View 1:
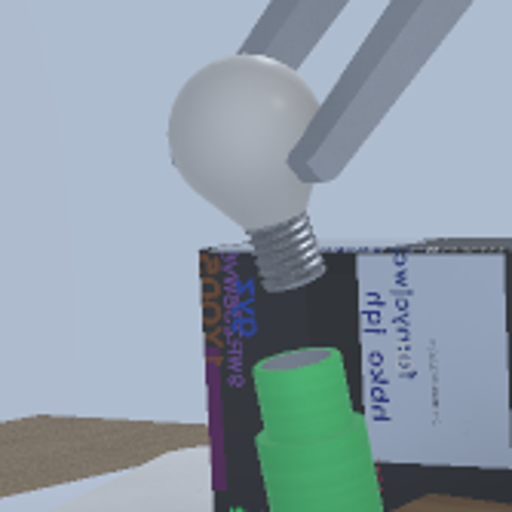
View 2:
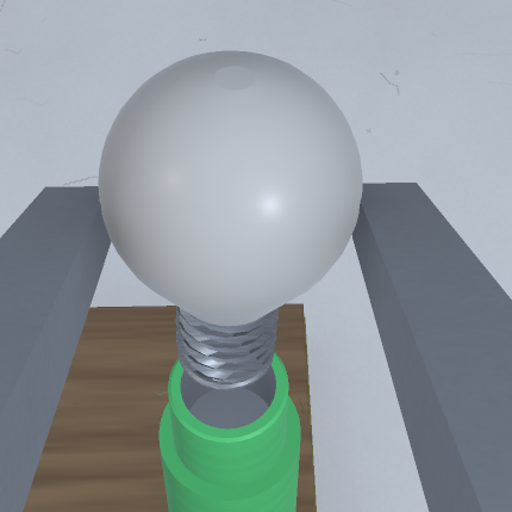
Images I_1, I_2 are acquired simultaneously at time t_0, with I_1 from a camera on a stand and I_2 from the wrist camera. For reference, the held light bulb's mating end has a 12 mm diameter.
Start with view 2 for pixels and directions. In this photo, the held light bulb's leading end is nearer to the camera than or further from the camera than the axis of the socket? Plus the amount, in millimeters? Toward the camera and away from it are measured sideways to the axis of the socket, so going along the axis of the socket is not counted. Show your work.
View 2: leading end at (225,351), socket at (228,384)
View 1: leading end at (295,279), socket at (296,359)
Let g be the gap along the axis, d the offset away from view 2's camera, and s the offset to the right in view 2
s ≈ -0.2 mm
In view 2 it looks 3.8 mm out along the axis: 0.49 g + 0.87 d = 3.8
In view 1 it looks 14.0 mm out along the axis: 0.97 g - 0.15 d + 0.17 s = 14.0
Solving: g = 13.9 mm, d = -3.5 mm
Answer: nearer, 3.5 mm
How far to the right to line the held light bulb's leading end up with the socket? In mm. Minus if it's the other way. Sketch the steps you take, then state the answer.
Leading end at (225,351), socket at (228,384)
Gap along the axis ≈ 13.9 mm
Pushed straight in, it lands at (228,408)
Its miss has a component of 1.2 px to the left
Scale that way ≈ 7.64 px/mm
Offset = 1.2 / 7.64 = 0.2 mm
Answer: +0.2
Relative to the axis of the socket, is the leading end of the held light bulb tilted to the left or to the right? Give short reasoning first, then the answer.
Leading end at (225,351)
30 mm back along its center line: (231,165)
If it were straight, that would be at (219,192)
The difference has a component of 12.7 px to the right
At about 9.88 px/mm, that's 12.7 / 9.88 = 1.3 mm
Its rear end leans asin(1.3 / 30) = 2° that way, so its leading end points to the left
Answer: left
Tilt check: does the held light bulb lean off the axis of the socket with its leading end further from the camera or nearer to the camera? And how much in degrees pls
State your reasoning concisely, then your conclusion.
If it were straight, the held light bulb would be seen about 31° from end-on
It's seen about 38° from end-on
Its rear end leans 38 - 31 = 7° further from the camera, so its leading end points nearer to the camera
Answer: nearer, 7 degrees
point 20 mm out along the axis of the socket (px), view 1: (274,251)
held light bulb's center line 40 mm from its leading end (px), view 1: (224,66)
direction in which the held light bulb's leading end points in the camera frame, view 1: [0.29, 0.90, 0.31]
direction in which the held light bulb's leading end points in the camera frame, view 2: [-0.04, 0.78, 0.62]
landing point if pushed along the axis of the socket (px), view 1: (310,354)
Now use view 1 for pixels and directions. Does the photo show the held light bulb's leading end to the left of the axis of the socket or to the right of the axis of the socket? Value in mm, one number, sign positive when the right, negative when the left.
+2.7
